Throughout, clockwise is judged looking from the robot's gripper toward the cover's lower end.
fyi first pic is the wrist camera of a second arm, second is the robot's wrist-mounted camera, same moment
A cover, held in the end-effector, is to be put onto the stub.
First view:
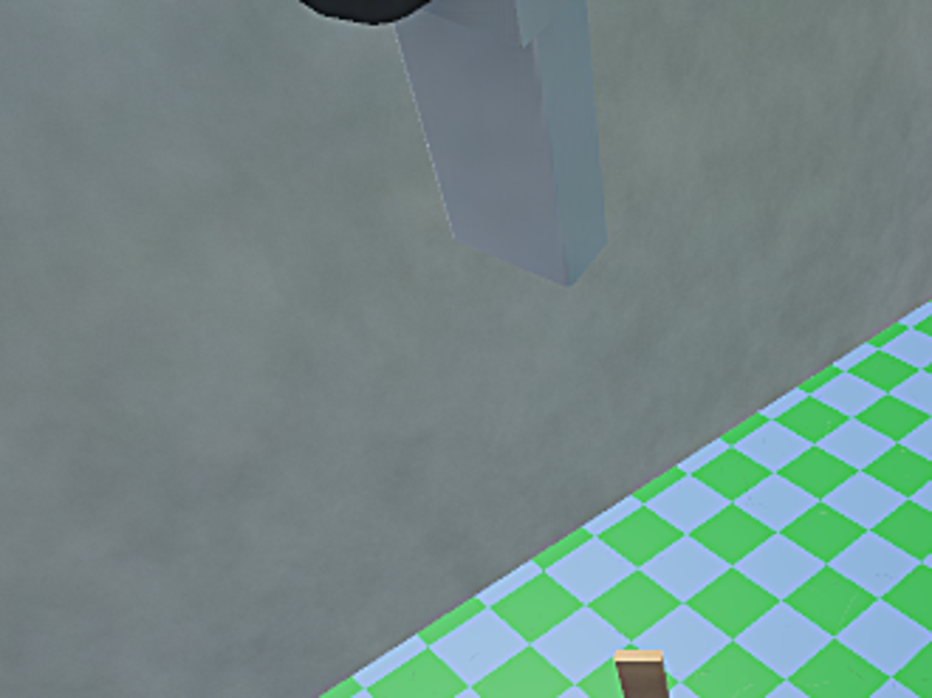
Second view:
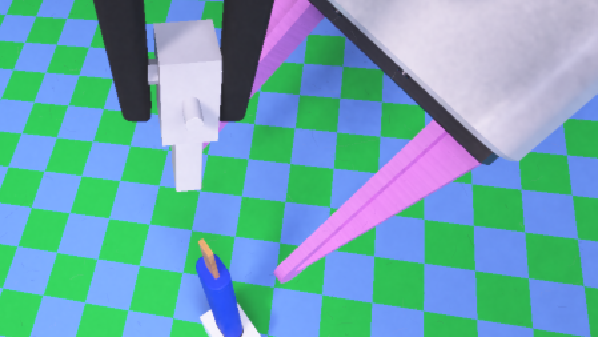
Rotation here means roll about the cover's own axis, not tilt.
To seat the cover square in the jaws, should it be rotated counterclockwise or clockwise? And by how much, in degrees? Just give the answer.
6.9° clockwise
